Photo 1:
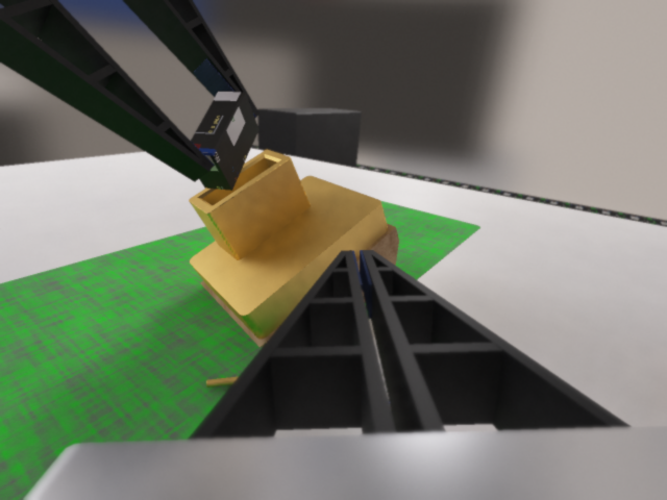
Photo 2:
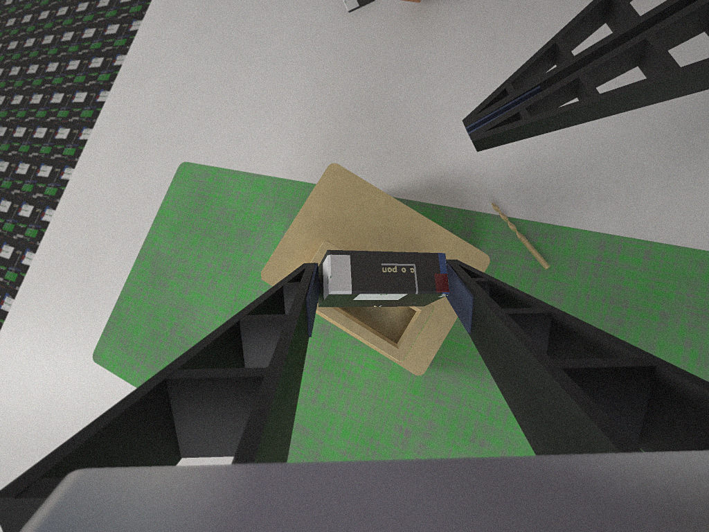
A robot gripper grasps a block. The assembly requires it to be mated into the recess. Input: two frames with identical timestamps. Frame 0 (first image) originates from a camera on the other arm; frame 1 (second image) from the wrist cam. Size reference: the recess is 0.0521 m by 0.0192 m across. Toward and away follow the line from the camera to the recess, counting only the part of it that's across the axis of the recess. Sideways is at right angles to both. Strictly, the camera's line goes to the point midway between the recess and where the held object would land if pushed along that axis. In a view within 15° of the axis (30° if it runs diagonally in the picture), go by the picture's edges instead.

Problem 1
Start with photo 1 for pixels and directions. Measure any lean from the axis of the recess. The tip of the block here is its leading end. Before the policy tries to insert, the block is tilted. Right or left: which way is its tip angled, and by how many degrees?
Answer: Left, 2 degrees
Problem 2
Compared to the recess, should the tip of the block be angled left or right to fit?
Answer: Right.
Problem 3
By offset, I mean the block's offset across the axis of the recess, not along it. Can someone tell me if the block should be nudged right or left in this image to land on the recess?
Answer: It should be nudged left.
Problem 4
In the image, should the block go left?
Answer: Yes
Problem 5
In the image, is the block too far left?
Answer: No
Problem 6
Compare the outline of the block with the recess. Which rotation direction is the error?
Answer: Counterclockwise
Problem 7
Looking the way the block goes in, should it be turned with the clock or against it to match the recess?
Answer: With it
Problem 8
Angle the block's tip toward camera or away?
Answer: toward
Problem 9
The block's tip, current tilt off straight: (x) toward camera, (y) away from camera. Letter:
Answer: y
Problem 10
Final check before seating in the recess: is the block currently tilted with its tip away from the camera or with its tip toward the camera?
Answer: It is tilted with its tip 19° away from the camera.
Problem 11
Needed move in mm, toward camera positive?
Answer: -6.6 mm
